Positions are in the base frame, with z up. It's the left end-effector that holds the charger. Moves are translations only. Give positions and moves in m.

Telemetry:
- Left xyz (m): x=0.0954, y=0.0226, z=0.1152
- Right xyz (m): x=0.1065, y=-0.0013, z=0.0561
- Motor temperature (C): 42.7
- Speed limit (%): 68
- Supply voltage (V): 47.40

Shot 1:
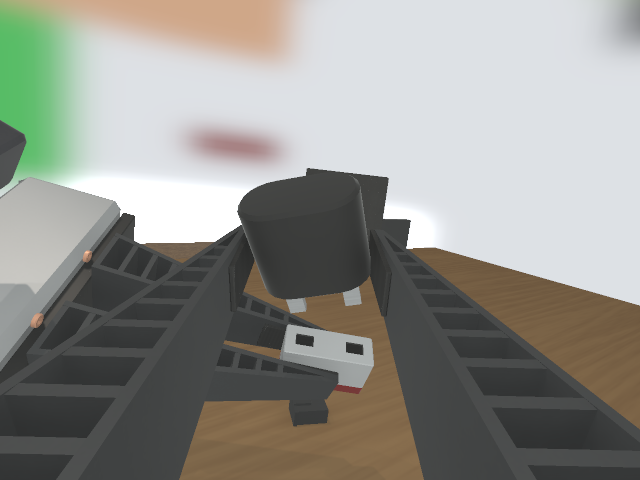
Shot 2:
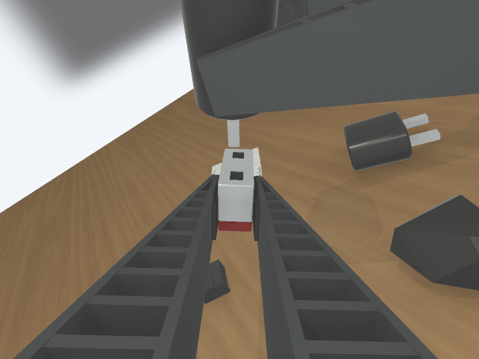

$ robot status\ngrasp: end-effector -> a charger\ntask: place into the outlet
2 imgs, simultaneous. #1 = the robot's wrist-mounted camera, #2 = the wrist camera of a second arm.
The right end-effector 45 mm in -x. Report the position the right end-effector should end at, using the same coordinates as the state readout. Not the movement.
x=0.0615, y=-0.0013, z=0.0561

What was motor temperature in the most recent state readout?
42.7 C
